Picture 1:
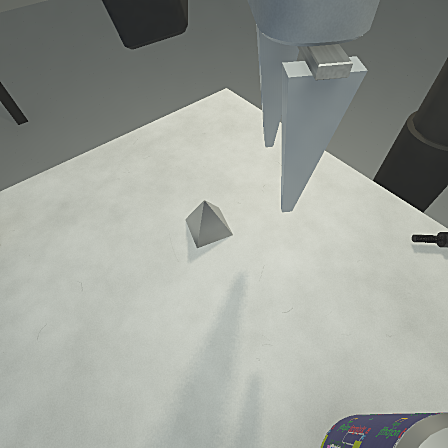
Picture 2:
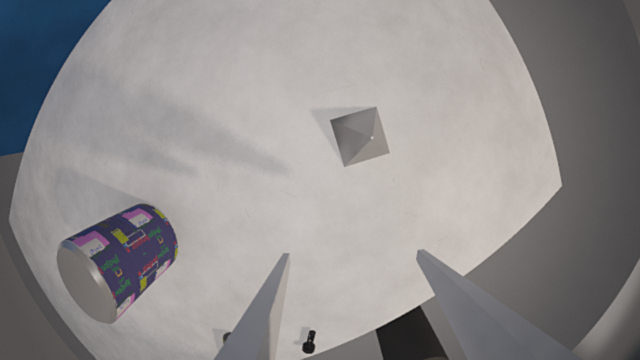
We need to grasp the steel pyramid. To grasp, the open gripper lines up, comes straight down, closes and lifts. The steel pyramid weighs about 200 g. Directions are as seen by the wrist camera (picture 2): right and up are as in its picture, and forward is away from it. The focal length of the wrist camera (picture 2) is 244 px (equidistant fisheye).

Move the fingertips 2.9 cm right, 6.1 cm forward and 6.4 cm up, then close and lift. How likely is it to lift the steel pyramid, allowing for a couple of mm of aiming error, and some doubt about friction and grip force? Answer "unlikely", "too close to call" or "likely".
too close to call

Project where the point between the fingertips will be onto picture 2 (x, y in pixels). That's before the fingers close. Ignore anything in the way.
(381, 150)
